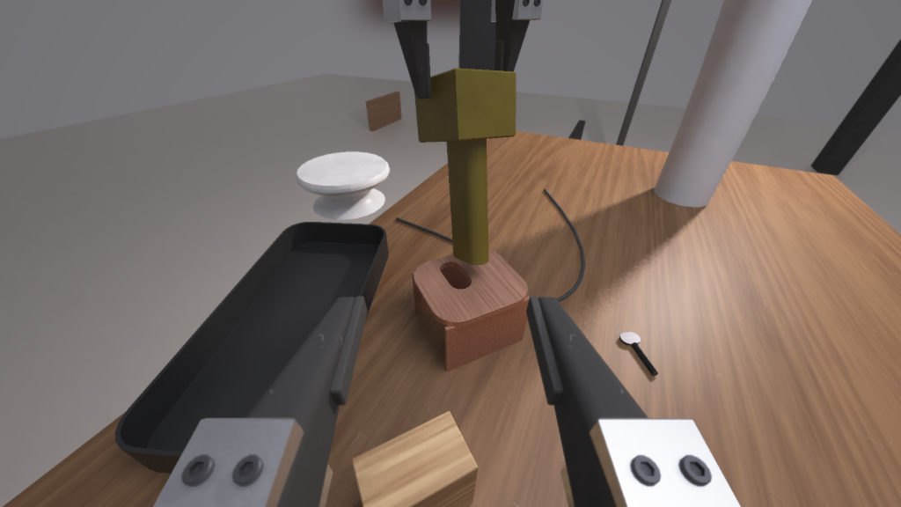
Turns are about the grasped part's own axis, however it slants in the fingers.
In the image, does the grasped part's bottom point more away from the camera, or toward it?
away
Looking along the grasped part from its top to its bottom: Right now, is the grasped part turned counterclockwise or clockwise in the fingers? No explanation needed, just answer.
counterclockwise
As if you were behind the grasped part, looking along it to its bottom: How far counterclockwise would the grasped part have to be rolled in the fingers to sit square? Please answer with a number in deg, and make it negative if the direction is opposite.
-10
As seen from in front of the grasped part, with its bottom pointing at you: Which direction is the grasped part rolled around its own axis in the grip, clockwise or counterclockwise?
clockwise
